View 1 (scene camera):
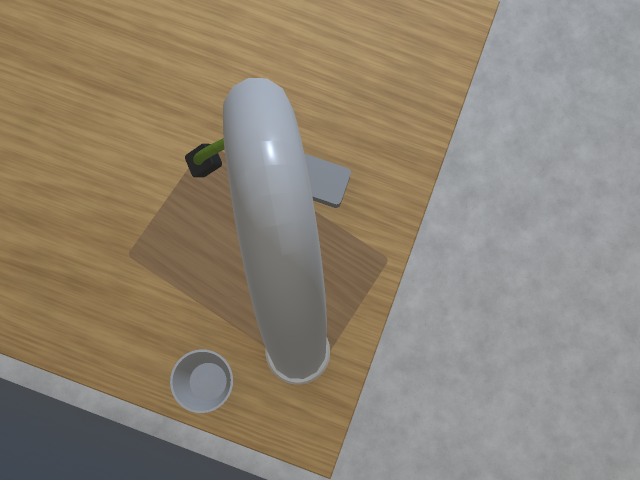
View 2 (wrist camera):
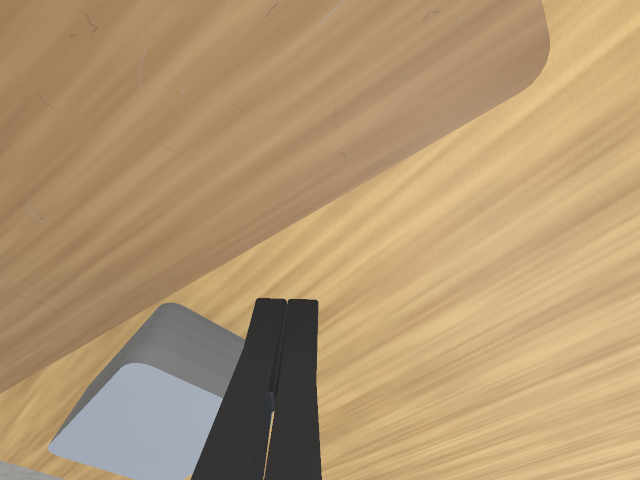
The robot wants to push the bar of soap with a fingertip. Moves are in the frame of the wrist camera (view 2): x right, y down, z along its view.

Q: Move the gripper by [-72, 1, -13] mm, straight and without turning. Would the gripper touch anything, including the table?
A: No.
